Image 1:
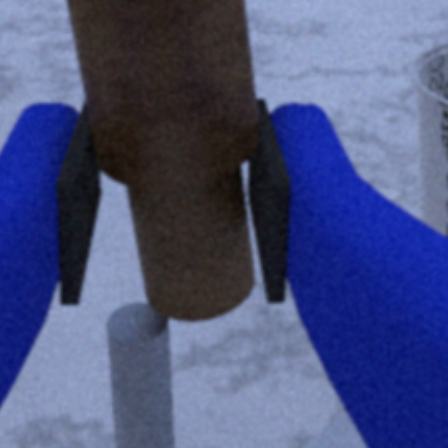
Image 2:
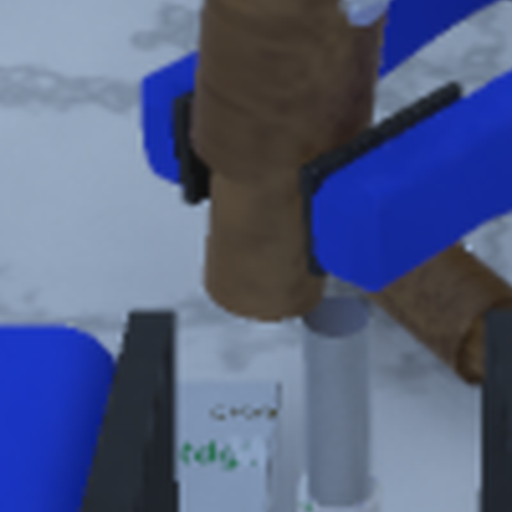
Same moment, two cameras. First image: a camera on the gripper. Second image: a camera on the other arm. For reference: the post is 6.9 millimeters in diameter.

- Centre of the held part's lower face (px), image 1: (200, 283)
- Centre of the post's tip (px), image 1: (137, 321)
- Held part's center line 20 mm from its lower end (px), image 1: (176, 127)
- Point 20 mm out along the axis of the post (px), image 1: (127, 155)
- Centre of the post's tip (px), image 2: (336, 316)
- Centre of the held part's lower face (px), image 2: (264, 283)
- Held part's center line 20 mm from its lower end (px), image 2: (281, 123)
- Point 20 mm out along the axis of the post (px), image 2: (333, 152)
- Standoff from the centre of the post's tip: 2.1 mm
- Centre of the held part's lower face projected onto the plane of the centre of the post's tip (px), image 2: (265, 300)
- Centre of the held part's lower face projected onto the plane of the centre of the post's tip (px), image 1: (201, 299)
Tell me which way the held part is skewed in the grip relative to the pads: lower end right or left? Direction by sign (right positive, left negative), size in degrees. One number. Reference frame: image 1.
+8
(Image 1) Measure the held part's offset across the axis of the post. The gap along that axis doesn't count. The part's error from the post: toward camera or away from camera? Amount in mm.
Away from camera, 3.0 mm.
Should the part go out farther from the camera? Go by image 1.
No
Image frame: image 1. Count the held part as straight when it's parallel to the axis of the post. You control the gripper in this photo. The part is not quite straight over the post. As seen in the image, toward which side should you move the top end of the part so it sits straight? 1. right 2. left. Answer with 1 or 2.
1
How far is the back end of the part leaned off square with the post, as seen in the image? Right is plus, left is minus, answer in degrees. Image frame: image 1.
-6°
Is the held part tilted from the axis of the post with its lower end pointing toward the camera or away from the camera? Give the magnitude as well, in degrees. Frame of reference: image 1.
3° away
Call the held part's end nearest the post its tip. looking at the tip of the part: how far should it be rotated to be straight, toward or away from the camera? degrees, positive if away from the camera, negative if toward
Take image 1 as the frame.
-3°
